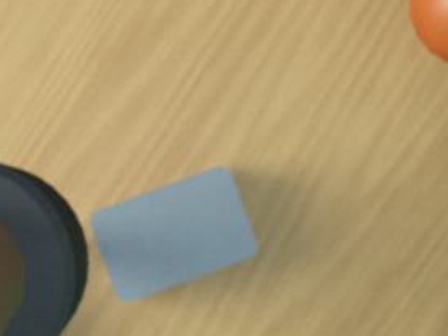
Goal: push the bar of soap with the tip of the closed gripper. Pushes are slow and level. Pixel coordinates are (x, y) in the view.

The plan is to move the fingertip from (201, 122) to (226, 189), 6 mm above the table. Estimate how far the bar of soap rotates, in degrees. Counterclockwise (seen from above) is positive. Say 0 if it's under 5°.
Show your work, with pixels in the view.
In the view, it goes mostly down.
The center of mass is at (173, 233).
The push's line passes right of the center of mass.
Pushing down, right of the center of mass, turns it clockwise.
Answer: -17
